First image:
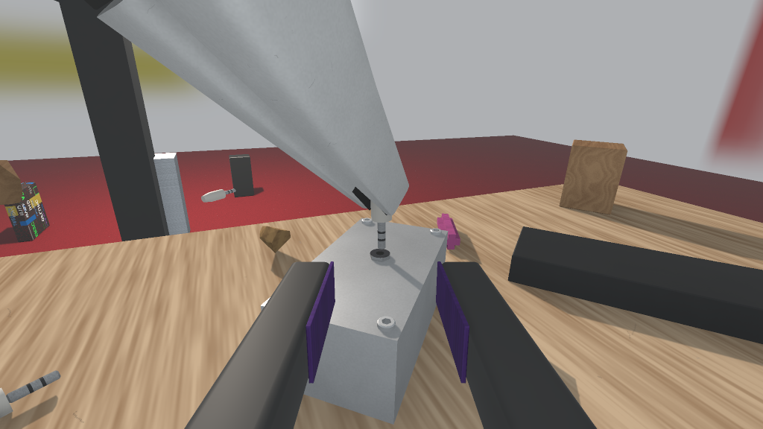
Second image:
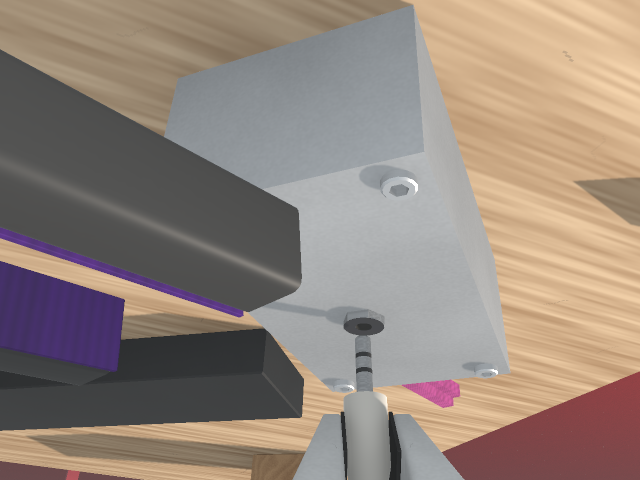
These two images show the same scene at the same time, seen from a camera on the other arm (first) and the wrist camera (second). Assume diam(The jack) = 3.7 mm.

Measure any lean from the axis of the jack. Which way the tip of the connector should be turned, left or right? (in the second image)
It should be turned to the right.
